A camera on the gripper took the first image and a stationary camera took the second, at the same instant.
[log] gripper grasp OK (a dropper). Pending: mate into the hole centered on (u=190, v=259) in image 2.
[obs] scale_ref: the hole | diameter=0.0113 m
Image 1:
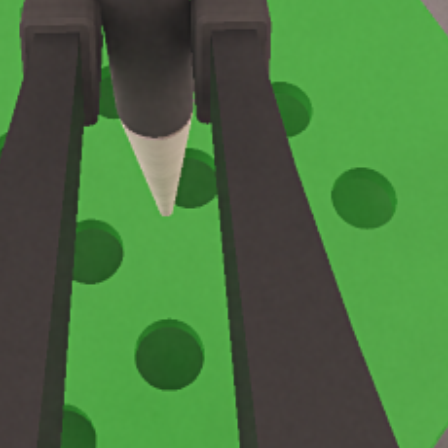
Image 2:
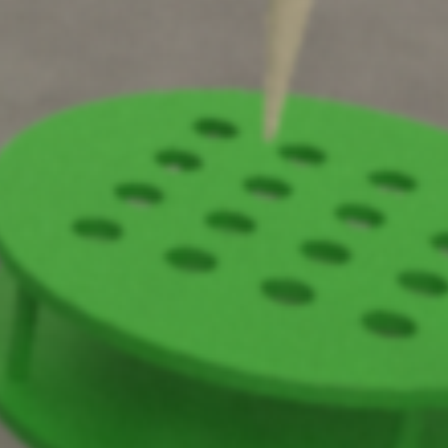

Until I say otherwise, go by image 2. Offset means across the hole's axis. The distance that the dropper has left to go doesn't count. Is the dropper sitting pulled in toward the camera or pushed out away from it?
Pushed out away from the camera, 8 mm.
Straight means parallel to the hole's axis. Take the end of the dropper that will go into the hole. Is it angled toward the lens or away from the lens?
Toward the lens
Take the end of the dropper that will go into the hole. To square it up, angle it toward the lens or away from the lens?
Away from the lens
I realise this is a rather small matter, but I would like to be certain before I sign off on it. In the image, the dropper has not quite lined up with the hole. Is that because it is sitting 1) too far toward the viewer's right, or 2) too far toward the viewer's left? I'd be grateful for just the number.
1
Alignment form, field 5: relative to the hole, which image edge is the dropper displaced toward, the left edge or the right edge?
Right edge
